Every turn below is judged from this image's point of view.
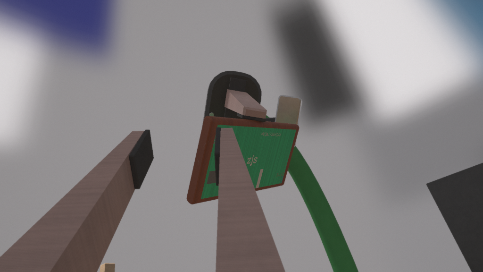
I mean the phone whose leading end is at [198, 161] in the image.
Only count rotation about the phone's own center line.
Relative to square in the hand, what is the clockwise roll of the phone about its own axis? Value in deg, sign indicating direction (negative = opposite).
5
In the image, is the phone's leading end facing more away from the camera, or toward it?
toward
